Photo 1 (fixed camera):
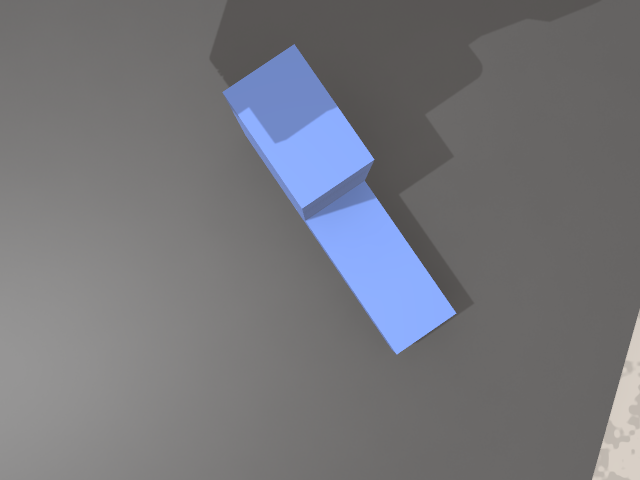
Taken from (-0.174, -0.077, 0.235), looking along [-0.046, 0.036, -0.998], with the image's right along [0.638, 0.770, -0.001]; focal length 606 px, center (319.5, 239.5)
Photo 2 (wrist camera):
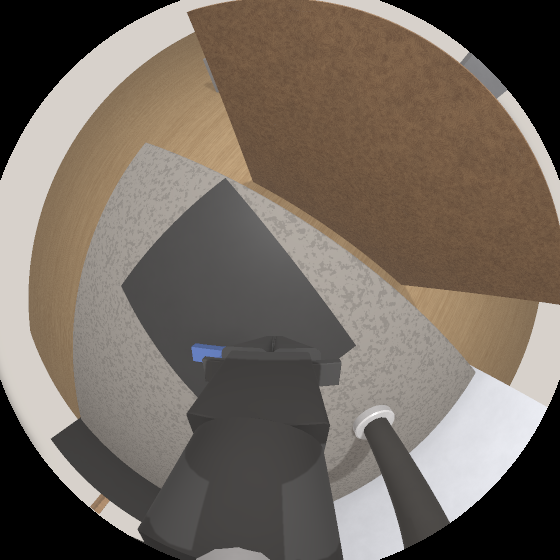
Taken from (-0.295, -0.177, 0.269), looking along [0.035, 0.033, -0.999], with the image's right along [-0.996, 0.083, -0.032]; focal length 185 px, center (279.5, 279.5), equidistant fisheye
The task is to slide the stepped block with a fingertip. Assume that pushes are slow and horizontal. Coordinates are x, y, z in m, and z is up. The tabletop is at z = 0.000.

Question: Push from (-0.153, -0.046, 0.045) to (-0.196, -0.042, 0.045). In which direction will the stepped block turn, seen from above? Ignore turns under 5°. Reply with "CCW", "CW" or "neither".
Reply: CCW
